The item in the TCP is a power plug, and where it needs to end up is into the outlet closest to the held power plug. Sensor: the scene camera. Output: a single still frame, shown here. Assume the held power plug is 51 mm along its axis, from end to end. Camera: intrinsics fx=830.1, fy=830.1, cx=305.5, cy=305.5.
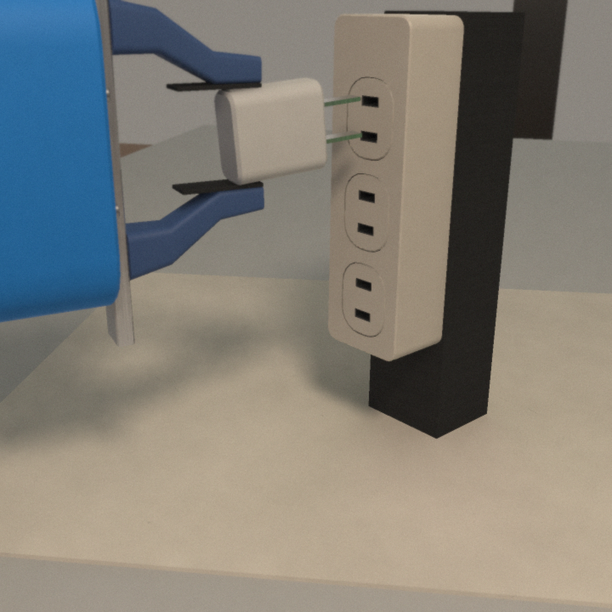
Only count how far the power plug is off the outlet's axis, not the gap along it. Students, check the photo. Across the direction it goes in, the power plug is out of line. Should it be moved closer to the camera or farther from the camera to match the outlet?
Farther

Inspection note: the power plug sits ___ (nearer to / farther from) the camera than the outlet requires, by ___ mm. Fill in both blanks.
Nearer to, 2.5 mm

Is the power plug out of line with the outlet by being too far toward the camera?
Yes

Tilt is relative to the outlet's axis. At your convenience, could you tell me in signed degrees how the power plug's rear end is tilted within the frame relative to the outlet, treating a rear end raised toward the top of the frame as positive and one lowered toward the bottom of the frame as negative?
-3°

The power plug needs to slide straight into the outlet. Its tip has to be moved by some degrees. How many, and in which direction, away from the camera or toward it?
15 degrees, away from the camera.

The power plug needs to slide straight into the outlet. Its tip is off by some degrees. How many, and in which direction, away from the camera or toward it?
15 degrees, toward the camera.

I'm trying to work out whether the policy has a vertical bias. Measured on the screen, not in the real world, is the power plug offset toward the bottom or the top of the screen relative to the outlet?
Top

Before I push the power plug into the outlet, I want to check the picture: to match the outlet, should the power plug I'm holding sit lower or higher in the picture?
lower

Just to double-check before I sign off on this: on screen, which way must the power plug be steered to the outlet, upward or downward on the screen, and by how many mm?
Downward, 1.7 mm
